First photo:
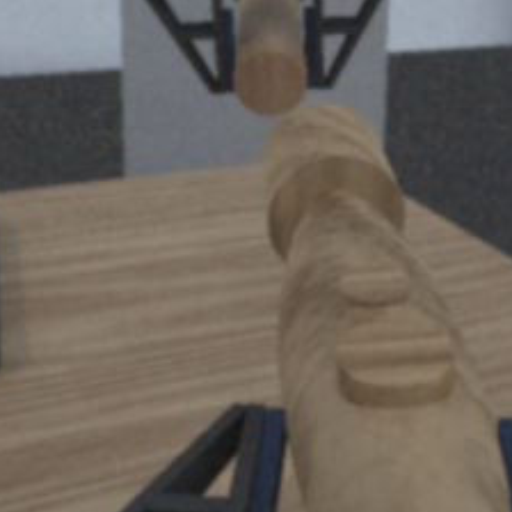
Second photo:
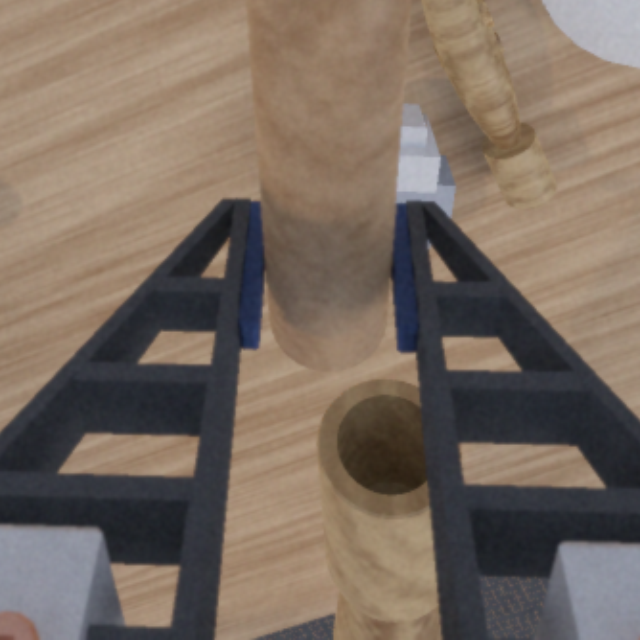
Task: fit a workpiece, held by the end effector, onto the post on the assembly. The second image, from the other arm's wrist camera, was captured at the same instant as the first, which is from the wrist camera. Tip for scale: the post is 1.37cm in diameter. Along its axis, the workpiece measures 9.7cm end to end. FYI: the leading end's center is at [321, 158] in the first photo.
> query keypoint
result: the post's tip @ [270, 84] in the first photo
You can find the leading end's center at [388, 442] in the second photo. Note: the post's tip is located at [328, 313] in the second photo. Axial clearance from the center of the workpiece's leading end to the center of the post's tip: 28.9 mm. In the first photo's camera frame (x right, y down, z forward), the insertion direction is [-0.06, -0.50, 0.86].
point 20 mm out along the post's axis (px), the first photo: [271, 138]
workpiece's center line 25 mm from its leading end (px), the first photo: [338, 226]
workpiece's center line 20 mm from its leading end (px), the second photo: [390, 531]
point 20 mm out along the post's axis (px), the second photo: [328, 399]
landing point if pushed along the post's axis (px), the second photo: [398, 323]
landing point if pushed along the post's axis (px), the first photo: [313, 77]
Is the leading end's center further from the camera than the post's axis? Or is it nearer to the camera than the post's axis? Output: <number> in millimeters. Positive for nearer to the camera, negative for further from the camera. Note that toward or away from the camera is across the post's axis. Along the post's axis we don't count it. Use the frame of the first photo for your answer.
1.0
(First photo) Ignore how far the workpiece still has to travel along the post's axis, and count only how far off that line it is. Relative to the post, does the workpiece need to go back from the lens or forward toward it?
Back from the lens, 1.0 mm.
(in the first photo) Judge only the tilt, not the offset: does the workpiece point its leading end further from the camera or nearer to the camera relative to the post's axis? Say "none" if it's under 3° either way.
further
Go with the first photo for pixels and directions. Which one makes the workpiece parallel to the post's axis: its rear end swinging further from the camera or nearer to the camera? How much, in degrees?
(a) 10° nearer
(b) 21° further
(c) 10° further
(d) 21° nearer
c
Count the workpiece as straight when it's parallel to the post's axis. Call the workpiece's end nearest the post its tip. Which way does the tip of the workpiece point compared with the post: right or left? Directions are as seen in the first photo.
Left
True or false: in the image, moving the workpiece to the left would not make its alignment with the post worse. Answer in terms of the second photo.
True
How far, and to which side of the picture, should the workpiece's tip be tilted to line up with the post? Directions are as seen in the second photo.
3° to the right
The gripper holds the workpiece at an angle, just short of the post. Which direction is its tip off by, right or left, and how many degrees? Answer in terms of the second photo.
Left, 3 degrees
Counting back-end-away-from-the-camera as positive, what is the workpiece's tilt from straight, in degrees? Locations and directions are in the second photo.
-10 degrees
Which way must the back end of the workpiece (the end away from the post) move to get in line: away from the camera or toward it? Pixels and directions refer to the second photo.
Away from the camera
